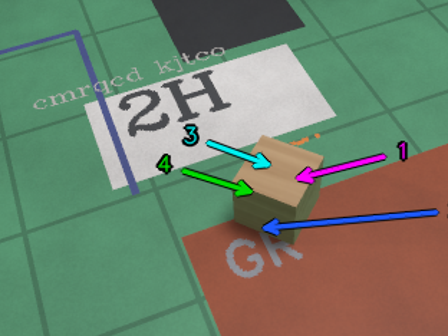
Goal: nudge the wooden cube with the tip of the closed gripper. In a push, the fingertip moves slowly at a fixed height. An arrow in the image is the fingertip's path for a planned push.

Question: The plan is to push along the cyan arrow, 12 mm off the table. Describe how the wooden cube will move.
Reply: It slides, and turns clockwise by about 40° (seen from above).

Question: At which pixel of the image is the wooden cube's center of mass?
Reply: [277, 190]

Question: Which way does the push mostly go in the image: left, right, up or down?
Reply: right

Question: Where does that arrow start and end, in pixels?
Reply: From [208, 142] to [267, 164]
